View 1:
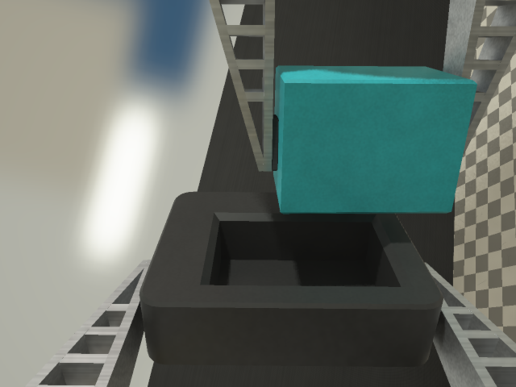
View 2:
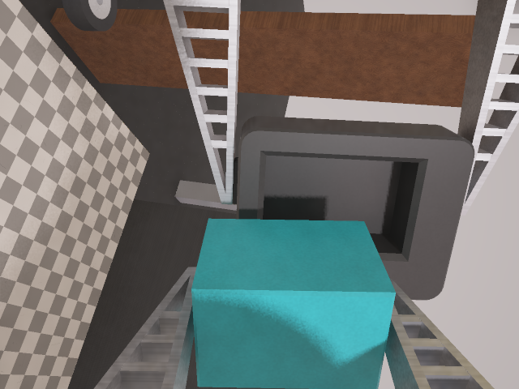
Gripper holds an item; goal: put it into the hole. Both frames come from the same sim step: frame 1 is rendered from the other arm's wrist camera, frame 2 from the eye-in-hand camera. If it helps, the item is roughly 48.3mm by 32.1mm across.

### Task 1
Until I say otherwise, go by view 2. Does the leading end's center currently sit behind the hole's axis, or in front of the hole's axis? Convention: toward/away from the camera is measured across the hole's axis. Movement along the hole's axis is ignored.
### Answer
Behind
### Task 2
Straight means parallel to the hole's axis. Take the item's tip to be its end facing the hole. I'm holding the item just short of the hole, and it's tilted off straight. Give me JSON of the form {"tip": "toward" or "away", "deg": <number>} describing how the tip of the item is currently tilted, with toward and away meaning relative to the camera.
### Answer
{"tip": "toward", "deg": 4}
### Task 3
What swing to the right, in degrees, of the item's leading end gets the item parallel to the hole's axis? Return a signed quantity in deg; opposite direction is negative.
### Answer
-1
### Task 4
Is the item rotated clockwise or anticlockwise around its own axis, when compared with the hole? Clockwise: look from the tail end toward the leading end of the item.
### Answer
Anticlockwise
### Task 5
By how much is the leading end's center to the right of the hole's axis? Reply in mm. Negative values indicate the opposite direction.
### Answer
-21.3
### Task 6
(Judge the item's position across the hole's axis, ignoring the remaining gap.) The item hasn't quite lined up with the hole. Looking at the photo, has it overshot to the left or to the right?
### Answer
It has overshot to the left.
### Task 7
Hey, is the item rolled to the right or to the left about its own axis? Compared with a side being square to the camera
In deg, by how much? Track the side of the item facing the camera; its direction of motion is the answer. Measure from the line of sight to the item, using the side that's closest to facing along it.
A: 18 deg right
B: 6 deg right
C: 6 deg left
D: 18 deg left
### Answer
B
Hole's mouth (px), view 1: (300, 244)
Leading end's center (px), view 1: (352, 192)
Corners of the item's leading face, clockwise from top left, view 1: (275, 176), (408, 175), (446, 213), (283, 213)
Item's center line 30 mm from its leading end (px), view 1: (362, 96)
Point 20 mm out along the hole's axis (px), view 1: (304, 182)
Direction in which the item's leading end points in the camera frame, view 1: [-0.01, 0.92, 0.39]
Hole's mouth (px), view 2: (337, 209)
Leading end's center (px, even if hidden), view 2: (284, 261)
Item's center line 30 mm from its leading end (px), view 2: (289, 325)
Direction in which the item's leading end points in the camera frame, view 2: [0.01, -0.42, 0.91]
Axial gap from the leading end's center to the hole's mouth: 9.3 mm
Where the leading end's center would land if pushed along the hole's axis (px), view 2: (282, 248)
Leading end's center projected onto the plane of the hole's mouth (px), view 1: (349, 218)
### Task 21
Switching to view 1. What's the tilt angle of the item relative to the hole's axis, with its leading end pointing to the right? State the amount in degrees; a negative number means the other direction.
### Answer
1
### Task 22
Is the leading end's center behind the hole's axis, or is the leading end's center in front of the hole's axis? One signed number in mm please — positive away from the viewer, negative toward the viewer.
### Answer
18.7
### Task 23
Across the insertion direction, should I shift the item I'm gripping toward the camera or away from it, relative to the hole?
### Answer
I should shift it toward the camera.
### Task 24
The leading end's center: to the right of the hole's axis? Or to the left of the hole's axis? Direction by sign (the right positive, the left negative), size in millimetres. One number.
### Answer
14.2
